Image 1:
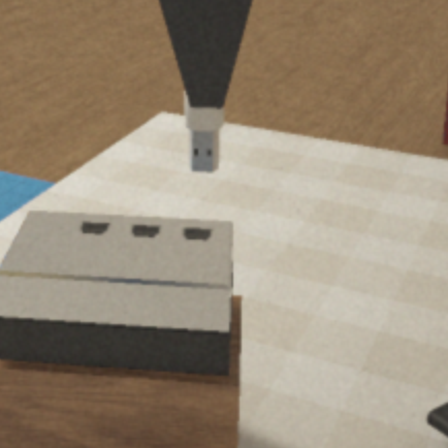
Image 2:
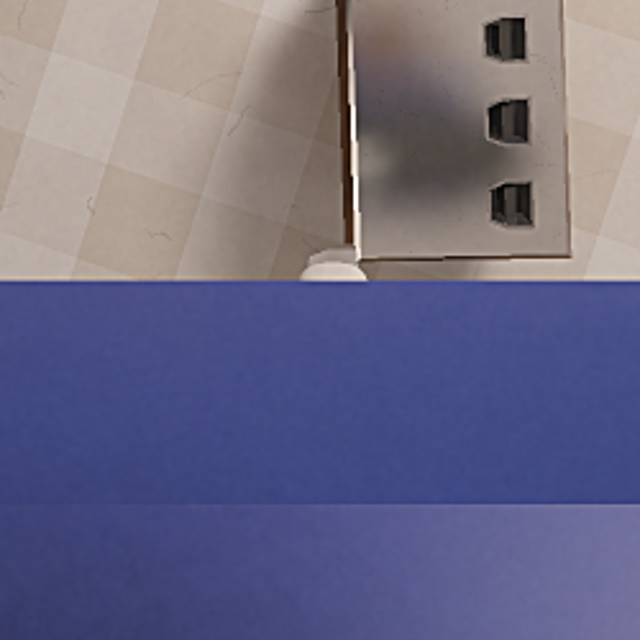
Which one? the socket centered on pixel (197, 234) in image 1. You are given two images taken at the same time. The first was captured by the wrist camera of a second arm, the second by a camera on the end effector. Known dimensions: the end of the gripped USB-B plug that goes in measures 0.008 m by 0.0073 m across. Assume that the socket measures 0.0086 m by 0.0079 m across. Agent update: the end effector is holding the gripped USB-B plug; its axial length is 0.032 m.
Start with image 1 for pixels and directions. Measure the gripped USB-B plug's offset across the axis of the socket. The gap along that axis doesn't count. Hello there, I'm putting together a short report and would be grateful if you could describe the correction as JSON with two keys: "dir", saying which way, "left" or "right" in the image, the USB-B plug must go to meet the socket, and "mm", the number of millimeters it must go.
{"dir": "left", "mm": 1}
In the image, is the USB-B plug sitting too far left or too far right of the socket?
Right
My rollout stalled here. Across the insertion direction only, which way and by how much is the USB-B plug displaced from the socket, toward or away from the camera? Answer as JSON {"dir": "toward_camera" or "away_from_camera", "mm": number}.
{"dir": "toward_camera", "mm": 34}
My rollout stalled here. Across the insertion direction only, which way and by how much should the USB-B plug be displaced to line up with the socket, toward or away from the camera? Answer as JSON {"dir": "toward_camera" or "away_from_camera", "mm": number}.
{"dir": "away_from_camera", "mm": 34}
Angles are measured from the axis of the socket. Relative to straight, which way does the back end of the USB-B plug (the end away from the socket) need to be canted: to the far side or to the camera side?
Camera side
